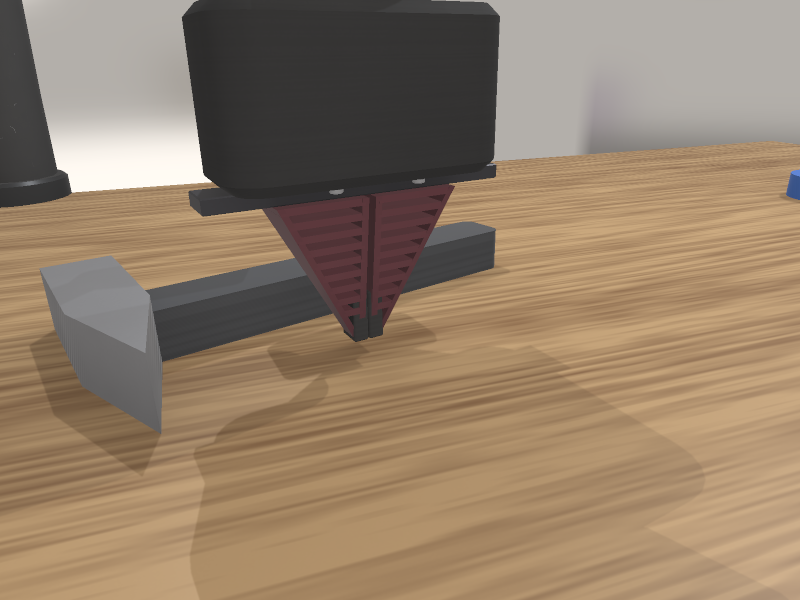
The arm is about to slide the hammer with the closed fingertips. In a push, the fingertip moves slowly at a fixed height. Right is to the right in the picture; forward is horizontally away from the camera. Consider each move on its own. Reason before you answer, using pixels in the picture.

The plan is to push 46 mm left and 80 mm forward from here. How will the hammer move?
Center of mass: [133, 318]
Path: [363, 333] to [288, 274]
Looking along the push, its line passes 85 mm right of the center of mass.
Pushing on the right turns it counterclockwise.
Answer: It slides, and turns counterclockwise by about 35° (seen from above).

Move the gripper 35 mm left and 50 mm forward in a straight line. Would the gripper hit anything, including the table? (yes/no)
Path of the gripper's tip: [363, 333] to [300, 293]
Height above the table: 6 mm to 6 mm
After 33 mm, a finger hits the hammer at [290, 278].
Answer: yes

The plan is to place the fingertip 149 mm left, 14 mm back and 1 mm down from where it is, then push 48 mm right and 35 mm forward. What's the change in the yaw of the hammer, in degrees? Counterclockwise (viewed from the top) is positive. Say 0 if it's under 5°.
Center of mass: [133, 318]
Path: [0, 355] to [149, 319]
Looking along the push, its line passes 19 mm left of the center of mass.
Pushing on the left turns it clockwise.
Answer: -35

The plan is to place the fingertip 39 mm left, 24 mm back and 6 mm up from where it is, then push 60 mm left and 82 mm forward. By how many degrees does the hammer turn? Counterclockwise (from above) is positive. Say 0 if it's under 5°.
Center of mass: [133, 318]
Path: [260, 347] to [178, 278]
Looking along the push, its line passes 34 mm right of the center of mass.
Pushing on the right turns it counterclockwise.
Answer: 59
